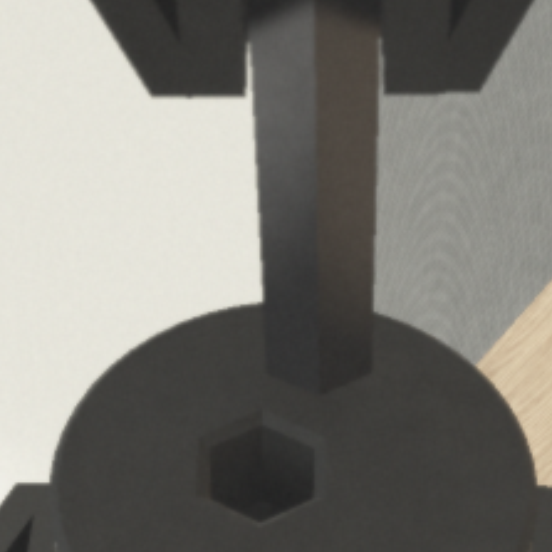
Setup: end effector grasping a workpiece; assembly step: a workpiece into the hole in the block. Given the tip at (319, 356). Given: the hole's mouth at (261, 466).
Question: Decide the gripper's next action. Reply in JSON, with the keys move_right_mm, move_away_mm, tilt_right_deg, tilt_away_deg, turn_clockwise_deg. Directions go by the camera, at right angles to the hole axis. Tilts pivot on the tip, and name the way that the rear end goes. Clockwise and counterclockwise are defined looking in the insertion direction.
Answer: {"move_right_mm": -3.6, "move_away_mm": -4.9, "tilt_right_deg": 1, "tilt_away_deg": -3, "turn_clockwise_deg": 0}
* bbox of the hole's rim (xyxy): [206, 421, 315, 513]
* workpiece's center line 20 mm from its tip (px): (315, 87)
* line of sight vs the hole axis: 37.5°
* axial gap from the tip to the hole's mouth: 4.8 mm
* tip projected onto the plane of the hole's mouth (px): (317, 406)
